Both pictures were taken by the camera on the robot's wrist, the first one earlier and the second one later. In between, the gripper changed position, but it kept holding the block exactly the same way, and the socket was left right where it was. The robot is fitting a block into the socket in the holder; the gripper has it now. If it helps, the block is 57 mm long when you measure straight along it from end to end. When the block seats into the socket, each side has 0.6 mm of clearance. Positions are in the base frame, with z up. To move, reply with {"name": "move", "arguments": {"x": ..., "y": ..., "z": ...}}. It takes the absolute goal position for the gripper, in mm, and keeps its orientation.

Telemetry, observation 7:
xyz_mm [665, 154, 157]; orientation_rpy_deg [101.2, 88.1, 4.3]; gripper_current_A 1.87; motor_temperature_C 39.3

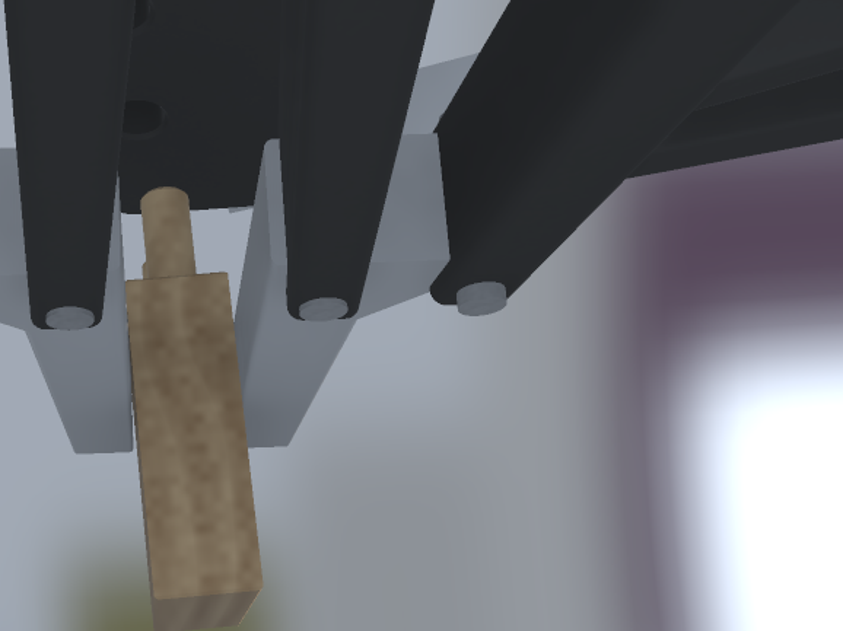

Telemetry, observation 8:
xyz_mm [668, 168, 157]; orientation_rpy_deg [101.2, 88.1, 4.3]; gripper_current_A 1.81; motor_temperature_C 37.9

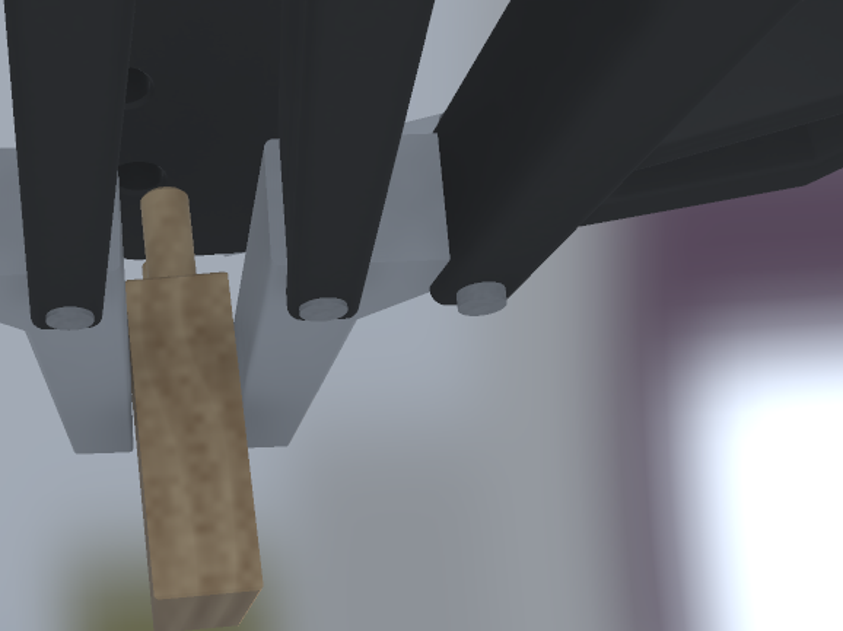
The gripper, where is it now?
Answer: [668, 168, 157]
